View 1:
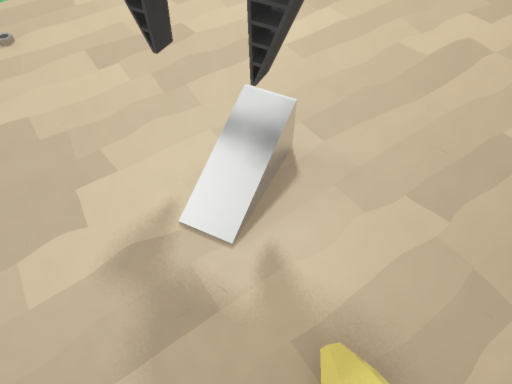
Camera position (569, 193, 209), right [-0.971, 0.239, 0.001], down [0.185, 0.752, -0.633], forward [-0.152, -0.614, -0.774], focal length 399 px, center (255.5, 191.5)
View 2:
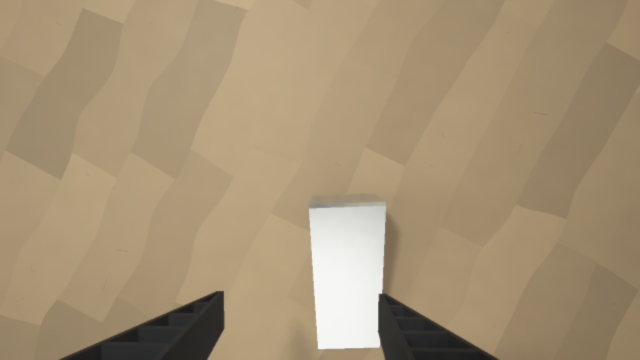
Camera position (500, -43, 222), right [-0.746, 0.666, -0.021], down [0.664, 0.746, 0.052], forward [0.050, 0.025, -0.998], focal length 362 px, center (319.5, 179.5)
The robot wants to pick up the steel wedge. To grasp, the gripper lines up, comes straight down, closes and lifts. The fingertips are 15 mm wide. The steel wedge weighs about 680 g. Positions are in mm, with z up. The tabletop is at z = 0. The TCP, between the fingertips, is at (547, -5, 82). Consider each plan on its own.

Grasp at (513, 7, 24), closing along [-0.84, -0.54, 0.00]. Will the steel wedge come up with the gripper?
No

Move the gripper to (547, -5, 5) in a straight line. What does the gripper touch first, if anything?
The steel wedge

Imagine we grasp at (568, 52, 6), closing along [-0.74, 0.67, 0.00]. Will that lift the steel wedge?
No

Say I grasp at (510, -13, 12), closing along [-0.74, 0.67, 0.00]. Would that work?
Yes

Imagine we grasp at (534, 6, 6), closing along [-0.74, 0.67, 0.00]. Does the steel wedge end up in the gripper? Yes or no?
Yes

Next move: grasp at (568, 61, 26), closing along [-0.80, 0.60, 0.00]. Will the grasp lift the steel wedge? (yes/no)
no
